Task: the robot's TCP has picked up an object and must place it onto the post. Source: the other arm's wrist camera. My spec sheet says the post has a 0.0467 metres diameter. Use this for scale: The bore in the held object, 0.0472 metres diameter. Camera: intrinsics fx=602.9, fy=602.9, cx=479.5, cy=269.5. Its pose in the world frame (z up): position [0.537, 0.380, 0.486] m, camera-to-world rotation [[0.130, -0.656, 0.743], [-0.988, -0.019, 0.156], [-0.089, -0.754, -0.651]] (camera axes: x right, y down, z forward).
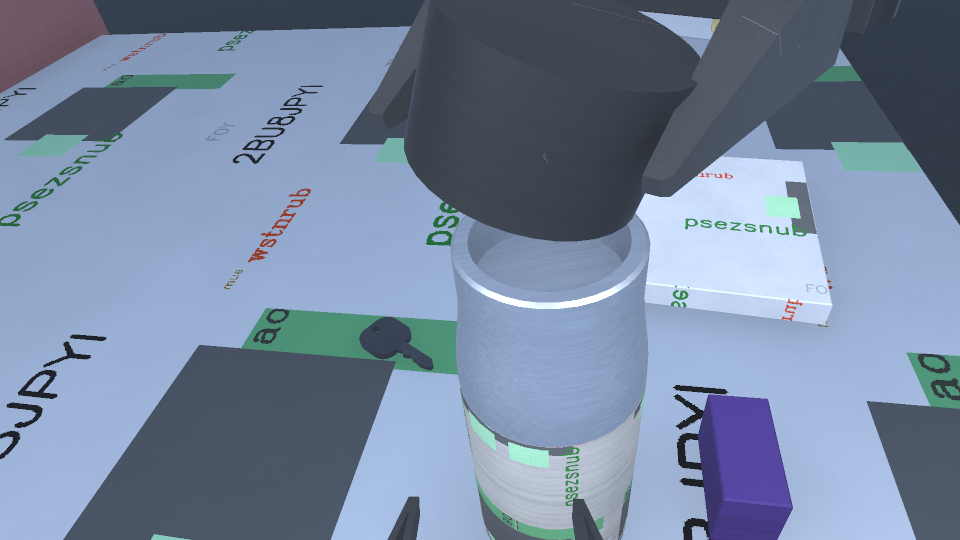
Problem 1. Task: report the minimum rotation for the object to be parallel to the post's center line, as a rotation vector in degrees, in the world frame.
[-19, -2, 0]
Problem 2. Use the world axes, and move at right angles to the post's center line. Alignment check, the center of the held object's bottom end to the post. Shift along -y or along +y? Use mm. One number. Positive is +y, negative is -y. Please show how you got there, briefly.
Move right ≈ 5.1 mm, along [0.08, -1.00, 0.00]
Move to the far side ≈ 0.0 mm, along [1.00, 0.08, 0.00]
y: 5.1 × -1.0 + 0.0 × 0.08 = -5.1 mm
=> -5.1
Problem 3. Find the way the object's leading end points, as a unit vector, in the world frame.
[-0.03, 0.32, -0.95]
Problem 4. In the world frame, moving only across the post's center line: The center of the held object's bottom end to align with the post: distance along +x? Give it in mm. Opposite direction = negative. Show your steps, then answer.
Move right ≈ 5.1 mm, along [0.08, -1.00, 0.00]
Move to the far side ≈ 0.0 mm, along [1.00, 0.08, 0.00]
x: 5.1 × 0.08 + 0.0 × 1.0 = 0.4 mm
=> 0.4
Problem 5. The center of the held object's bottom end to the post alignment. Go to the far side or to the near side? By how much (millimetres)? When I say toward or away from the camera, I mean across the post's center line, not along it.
0.0 mm
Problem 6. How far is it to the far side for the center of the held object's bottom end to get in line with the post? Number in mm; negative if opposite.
0.0
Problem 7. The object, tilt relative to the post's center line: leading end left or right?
Left
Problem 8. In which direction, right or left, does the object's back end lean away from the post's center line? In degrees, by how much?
Right, 19 degrees
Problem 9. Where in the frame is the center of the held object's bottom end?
(523, 164)
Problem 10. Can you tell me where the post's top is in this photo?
(548, 236)
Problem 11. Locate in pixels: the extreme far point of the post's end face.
(545, 184)
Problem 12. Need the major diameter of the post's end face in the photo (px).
193 px
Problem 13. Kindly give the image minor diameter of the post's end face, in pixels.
118 px
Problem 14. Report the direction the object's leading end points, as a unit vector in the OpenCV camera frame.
[-0.23, 0.73, 0.64]
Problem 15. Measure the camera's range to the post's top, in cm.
14.3 cm
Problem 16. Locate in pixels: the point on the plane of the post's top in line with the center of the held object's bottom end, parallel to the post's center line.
(526, 237)
